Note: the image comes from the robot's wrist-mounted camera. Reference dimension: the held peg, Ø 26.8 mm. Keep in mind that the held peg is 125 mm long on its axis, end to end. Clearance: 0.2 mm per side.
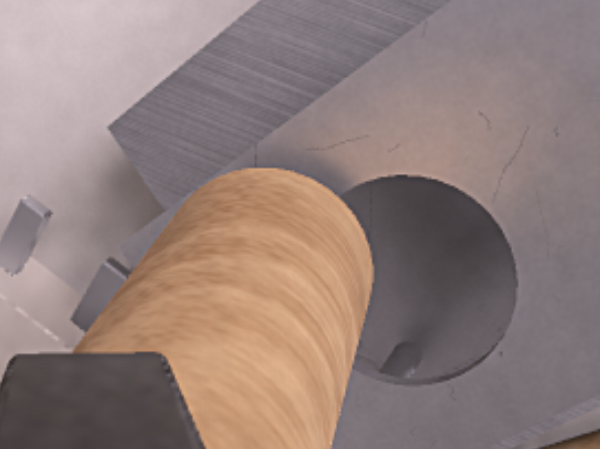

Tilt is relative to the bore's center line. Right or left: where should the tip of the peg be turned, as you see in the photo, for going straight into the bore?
right

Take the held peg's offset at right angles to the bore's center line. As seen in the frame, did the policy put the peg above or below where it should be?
Above

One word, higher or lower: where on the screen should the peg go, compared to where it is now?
lower

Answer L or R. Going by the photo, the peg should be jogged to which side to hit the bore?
R

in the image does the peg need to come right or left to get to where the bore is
right

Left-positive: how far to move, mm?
-16.9 mm
